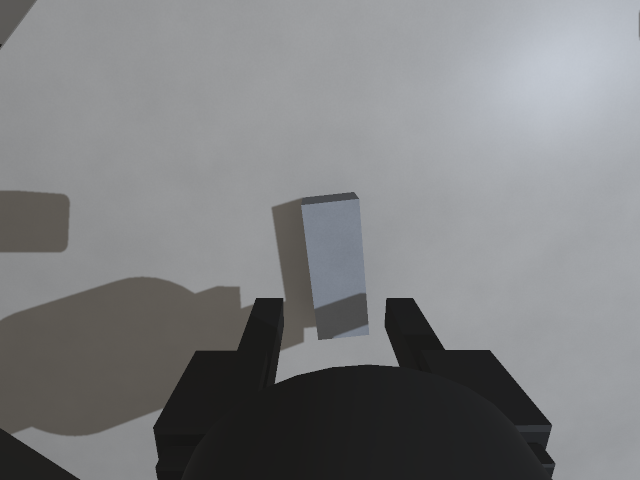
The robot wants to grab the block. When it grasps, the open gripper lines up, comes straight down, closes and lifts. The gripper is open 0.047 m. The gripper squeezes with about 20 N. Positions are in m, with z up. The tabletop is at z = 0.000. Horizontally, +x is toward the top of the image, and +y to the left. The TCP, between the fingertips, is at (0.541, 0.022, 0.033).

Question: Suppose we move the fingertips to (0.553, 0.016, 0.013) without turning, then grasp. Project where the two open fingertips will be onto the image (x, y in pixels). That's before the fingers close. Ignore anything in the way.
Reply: (297, 270) and (389, 270)

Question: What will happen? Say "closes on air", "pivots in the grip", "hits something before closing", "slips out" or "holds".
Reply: holds
